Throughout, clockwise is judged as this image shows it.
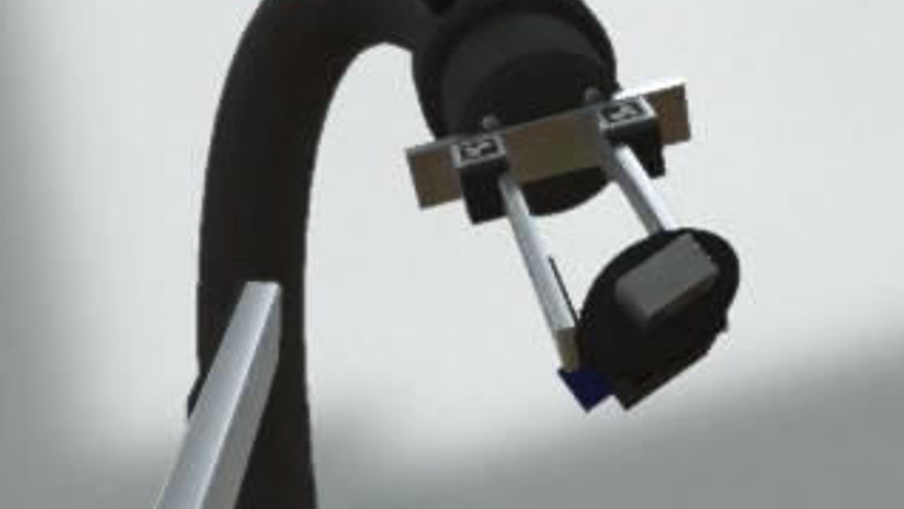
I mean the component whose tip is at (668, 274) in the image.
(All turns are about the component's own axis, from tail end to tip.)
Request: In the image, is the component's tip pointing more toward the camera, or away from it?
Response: toward
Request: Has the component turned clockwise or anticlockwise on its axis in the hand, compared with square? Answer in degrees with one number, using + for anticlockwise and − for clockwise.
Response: 21
